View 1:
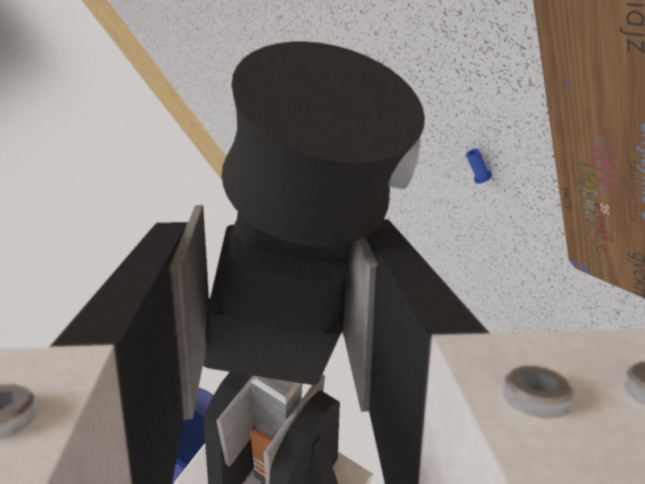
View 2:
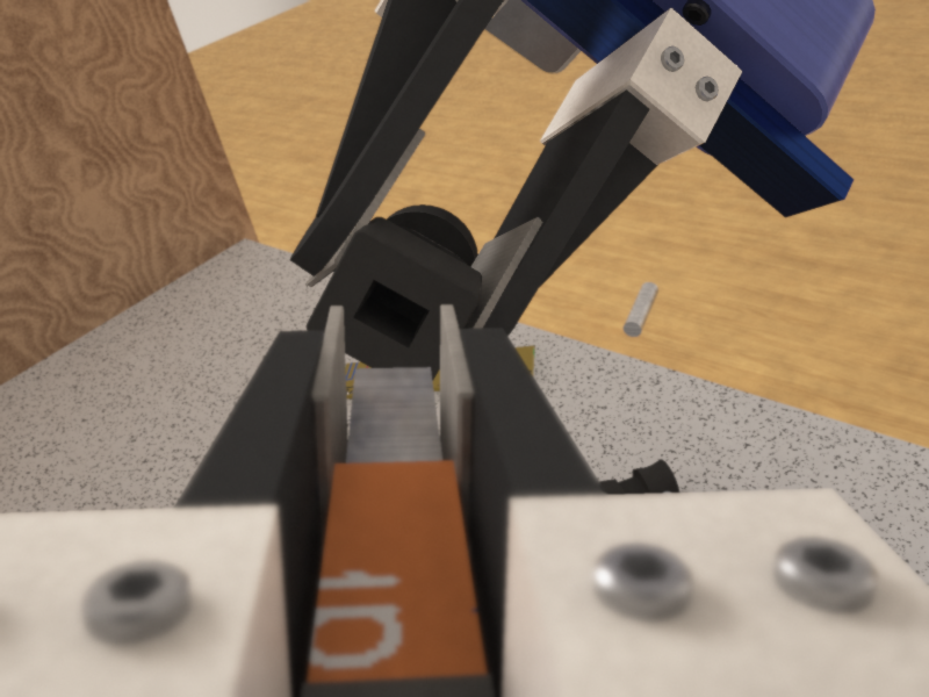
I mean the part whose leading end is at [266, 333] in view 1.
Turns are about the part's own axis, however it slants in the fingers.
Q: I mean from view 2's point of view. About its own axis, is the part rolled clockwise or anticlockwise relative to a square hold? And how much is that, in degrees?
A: 8 degrees anticlockwise

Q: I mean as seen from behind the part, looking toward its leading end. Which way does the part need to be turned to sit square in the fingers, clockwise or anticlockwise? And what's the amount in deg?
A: 8 degrees anticlockwise

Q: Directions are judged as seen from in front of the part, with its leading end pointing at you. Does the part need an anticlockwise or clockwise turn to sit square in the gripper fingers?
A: Clockwise

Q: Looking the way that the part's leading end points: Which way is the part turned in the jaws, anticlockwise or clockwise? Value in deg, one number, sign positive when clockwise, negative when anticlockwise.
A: 8
